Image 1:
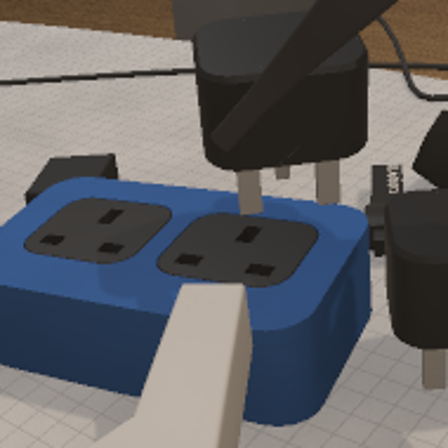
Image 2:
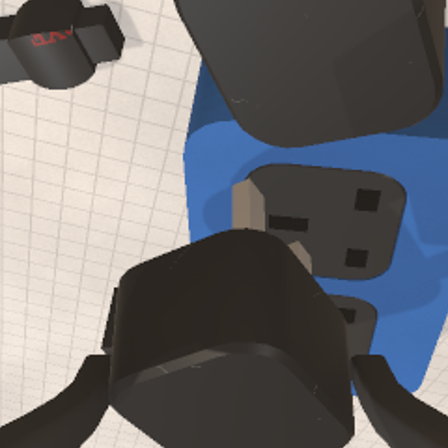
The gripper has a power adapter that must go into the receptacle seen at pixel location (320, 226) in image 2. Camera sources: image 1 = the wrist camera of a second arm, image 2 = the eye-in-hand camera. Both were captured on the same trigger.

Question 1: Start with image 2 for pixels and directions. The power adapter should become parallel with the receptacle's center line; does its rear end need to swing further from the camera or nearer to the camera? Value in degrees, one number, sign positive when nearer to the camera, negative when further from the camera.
-5
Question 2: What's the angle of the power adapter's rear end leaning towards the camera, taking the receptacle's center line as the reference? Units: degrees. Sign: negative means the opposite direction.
5
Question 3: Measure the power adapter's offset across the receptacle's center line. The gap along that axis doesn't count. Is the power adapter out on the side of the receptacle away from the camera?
No
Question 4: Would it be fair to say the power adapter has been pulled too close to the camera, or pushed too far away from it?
pulled
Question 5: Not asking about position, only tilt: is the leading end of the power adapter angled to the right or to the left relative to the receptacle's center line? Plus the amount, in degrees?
7° left
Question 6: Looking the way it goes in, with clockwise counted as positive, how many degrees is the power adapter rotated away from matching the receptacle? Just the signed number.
-30
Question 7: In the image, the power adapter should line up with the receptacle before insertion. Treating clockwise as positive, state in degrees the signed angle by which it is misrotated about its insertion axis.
-30°
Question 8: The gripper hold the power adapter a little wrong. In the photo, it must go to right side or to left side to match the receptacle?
Right side
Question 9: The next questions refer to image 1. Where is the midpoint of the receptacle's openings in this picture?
[238, 247]
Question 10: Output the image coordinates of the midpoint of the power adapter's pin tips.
[285, 187]
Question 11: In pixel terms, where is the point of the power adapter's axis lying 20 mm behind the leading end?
[281, 128]
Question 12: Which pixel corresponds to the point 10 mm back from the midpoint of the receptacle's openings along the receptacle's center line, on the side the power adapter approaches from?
[234, 216]
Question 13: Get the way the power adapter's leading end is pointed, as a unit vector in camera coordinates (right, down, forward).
[-0.02, 0.75, 0.67]
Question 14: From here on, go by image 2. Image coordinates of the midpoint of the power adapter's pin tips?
[235, 236]
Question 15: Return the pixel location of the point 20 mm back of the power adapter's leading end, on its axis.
[235, 308]
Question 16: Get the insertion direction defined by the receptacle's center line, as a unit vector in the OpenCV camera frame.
[0.12, -0.87, 0.47]
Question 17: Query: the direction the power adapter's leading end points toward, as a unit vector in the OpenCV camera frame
[0.00, -0.83, 0.56]
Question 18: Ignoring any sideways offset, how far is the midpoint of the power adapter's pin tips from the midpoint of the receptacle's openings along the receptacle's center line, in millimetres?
10.8 mm
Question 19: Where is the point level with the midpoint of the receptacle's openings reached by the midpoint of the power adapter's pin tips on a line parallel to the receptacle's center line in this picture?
[241, 197]
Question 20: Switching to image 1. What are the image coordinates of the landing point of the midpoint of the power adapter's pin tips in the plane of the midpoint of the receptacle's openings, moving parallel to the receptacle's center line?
[288, 219]
